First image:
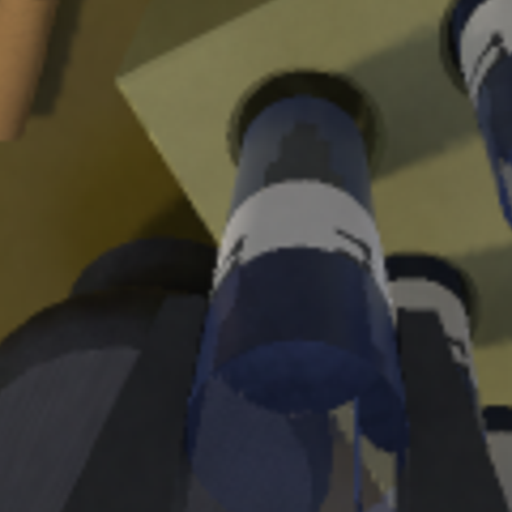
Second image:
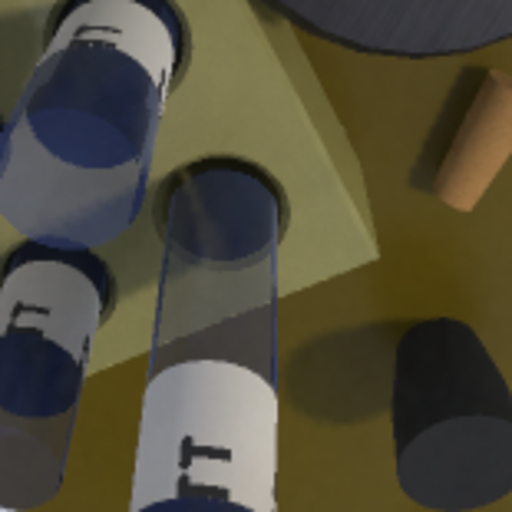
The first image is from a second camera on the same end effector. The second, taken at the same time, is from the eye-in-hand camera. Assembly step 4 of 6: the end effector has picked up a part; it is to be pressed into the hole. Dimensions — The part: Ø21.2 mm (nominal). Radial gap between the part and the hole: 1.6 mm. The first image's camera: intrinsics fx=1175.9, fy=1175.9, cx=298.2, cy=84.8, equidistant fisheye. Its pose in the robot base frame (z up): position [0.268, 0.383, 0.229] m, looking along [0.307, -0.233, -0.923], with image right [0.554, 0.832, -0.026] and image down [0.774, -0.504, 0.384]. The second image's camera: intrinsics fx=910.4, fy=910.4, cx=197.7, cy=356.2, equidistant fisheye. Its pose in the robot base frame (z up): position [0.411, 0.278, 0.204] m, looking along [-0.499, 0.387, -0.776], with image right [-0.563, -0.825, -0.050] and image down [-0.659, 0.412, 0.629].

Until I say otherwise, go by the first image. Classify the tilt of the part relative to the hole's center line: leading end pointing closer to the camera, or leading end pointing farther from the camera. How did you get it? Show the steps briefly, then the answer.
If it were straight, the part would be seen about 26° from end-on
It's seen about 16° from end-on
Its back end leans 26 - 16 = 10° closer to the camera, so its leading end points farther from the camera
=> Farther
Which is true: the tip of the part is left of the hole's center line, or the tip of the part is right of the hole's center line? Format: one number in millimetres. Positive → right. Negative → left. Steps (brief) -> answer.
Leading end at [303, 155], hole at [306, 139]
Gap along the axis ≈ 1.8 mm
Pushed straight in, it lands at [303, 150]
Its miss has a component of 2.4 px left
Scale that way ≈ 5.79 px/mm
Offset = 2.4 / 5.79 = 0.4 mm
=> -0.4
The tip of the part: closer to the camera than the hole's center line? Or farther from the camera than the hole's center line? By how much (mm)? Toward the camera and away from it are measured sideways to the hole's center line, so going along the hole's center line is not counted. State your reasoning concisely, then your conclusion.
The first image: leading end at [303, 155], hole at [306, 139]
The second image: leading end at [223, 209], hole at [221, 214]
Let g be the gap along the axis, d the offset away from the first image's camera, and s the offset to the right in the first image
s ≈ -0.4 mm
In the first image it looks 2.7 mm out along the axis: 0.43 g + 0.9 d = 2.7
In the second image it looks -1.0 mm out along the axis: 0.5 g - 0.87 d = -1.0
Solving: g = 1.8 mm, d = 2.2 mm
=> Farther, 2.2 mm
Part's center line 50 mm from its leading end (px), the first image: [301, 260]
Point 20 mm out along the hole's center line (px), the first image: [304, 193]
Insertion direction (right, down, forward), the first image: [0.03, -0.38, 0.92]
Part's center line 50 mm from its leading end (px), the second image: [209, 411]
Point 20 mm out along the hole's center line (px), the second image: [217, 269]
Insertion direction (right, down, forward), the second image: [0.05, -0.63, 0.78]
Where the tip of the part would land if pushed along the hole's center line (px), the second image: [223, 205]
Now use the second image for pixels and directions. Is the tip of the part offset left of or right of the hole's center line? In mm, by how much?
Right, 0.4 mm
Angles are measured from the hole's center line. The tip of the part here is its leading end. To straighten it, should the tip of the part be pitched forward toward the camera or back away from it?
The tip should be pitched back away from the camera.
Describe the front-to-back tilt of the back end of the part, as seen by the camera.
Leaning away from the camera
